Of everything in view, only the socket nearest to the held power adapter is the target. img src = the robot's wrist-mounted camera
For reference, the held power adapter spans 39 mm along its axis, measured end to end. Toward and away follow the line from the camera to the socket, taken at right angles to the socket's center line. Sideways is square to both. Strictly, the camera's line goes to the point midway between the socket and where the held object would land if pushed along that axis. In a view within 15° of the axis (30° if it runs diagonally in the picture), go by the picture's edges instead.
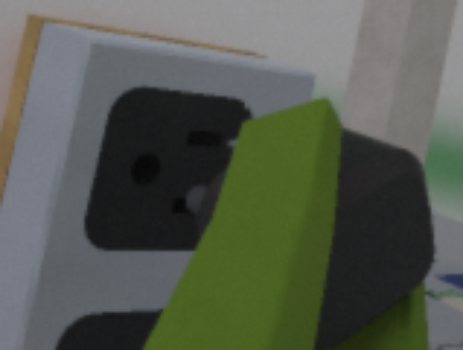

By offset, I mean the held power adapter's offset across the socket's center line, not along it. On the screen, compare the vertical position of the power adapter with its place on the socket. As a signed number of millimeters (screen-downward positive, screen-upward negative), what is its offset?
-2.0 mm

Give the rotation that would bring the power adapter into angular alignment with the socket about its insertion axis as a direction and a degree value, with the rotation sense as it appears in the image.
clockwise 28.0 deg

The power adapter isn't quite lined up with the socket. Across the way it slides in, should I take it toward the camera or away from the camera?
toward

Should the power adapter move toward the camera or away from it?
toward
